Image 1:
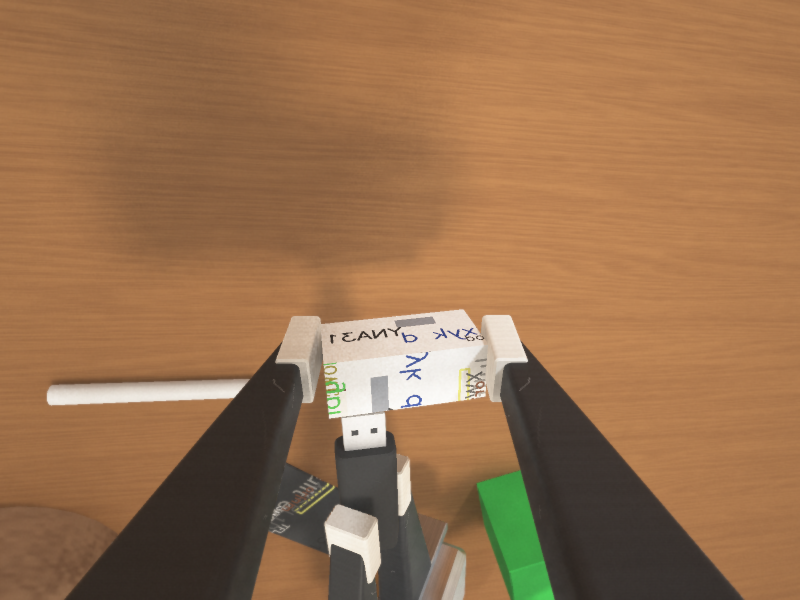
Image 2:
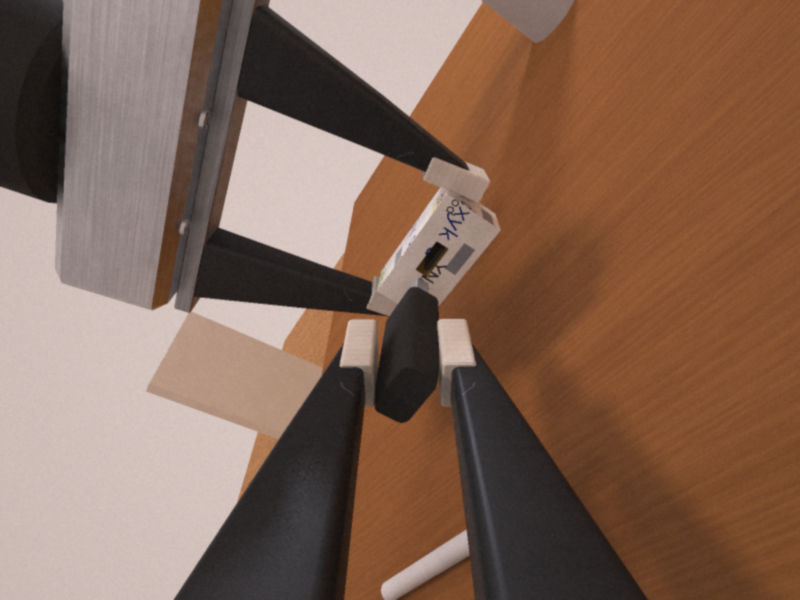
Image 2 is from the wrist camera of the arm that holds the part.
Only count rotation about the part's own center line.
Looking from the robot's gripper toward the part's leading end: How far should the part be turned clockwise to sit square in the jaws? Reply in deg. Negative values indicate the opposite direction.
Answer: -32
